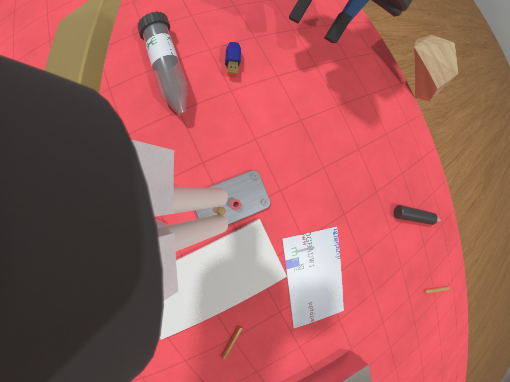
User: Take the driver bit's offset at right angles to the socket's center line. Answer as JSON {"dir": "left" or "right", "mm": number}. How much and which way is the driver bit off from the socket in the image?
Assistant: {"dir": "left", "mm": 18}

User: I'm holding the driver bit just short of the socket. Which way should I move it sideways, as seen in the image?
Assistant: Right.

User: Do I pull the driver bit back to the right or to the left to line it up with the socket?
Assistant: right

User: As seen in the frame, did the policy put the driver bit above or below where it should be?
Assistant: Below
